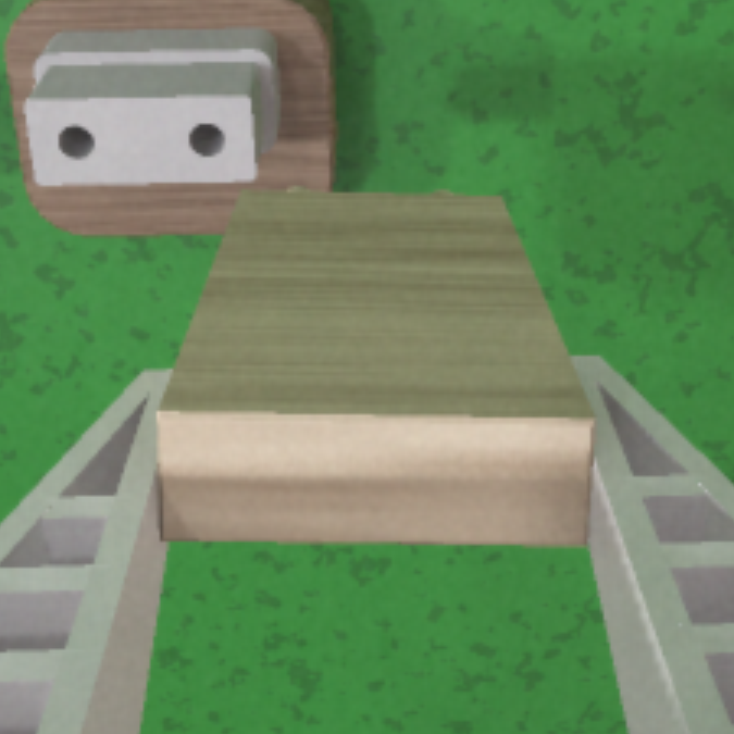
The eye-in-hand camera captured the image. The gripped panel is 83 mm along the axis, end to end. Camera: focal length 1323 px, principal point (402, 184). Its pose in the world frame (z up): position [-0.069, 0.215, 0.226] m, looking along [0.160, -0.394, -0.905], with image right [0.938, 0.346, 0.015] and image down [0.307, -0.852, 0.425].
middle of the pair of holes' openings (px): (141, 141)
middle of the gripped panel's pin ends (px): (369, 205)
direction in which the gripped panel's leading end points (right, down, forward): [-0.03, -0.23, 0.97]
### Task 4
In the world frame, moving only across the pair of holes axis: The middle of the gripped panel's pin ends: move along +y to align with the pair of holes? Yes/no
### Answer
no
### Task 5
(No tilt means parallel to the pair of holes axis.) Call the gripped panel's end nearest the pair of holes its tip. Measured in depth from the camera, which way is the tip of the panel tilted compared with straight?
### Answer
Away from the camera
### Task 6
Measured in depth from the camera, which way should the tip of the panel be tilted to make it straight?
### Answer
Toward the camera
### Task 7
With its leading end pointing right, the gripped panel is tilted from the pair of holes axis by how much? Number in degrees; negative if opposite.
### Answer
2
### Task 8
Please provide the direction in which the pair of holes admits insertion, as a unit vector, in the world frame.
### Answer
[0.00, 0.00, -1.00]
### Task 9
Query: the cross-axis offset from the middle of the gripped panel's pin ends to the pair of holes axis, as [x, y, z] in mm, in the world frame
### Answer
[-32.3, -10.6, 0.0]
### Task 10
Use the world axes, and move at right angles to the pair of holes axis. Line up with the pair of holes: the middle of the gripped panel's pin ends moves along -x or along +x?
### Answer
-x
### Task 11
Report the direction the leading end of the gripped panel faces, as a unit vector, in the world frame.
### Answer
[0.06, -0.20, -0.98]
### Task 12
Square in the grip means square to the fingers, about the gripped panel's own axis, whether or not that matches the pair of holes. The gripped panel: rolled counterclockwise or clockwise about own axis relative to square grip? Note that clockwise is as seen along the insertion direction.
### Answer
clockwise
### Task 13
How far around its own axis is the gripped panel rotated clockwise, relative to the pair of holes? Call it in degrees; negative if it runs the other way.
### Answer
3
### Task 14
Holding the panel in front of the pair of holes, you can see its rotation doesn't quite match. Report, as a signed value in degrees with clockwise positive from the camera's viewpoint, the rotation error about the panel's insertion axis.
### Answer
+3 degrees
